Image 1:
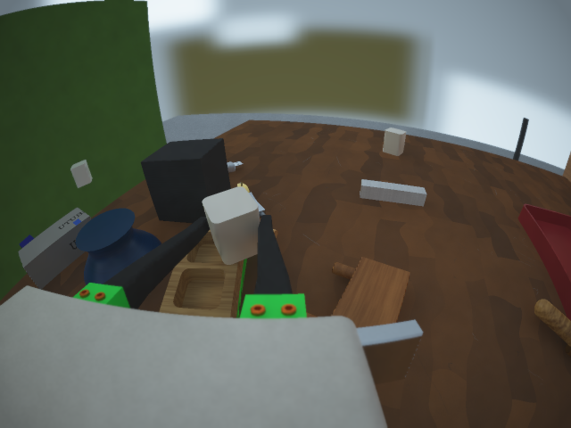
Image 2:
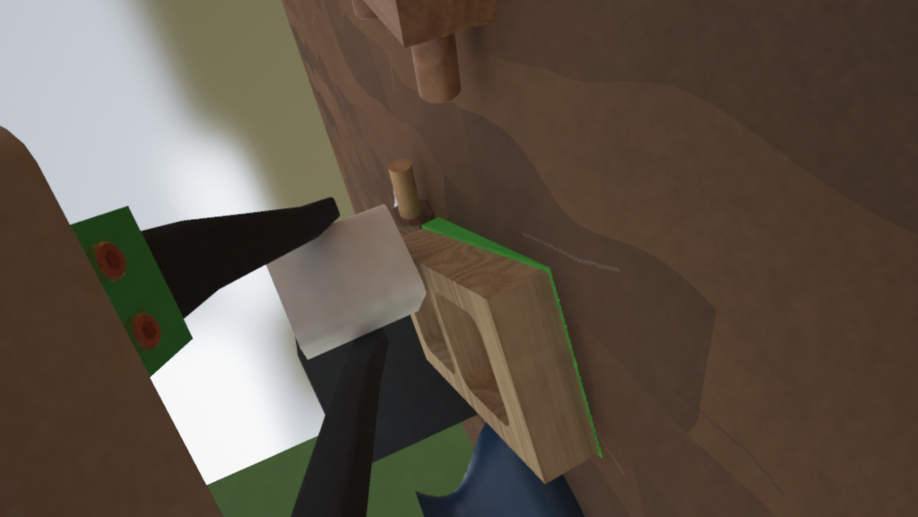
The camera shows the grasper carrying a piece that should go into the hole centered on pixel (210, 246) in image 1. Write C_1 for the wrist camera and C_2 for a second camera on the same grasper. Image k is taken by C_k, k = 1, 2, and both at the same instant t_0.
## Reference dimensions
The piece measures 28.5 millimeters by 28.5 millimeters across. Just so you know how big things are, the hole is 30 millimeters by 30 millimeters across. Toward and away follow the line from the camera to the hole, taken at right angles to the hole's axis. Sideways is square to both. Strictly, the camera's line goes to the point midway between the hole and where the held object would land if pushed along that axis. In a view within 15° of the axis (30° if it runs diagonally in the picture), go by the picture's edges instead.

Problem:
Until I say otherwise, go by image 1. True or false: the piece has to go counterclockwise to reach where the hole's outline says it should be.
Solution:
False.
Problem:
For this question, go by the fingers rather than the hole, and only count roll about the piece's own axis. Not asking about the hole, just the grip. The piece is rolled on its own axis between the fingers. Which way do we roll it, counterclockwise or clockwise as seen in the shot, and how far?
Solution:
Clockwise, 29°
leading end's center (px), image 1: (238, 244)
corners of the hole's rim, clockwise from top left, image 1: (195, 231), (234, 231), (227, 263), (185, 262)
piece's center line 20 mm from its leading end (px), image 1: (233, 222)
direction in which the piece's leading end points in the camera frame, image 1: [0.03, 0.77, 0.63]
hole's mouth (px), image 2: (426, 319)
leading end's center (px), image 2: (401, 260)
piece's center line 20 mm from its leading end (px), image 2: (336, 286)
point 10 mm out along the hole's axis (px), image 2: (396, 333)
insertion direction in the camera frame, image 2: [0.88, -0.37, 0.28]
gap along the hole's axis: 1 mm
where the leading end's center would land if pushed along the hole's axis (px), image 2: (404, 258)
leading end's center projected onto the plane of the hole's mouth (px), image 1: (238, 245)
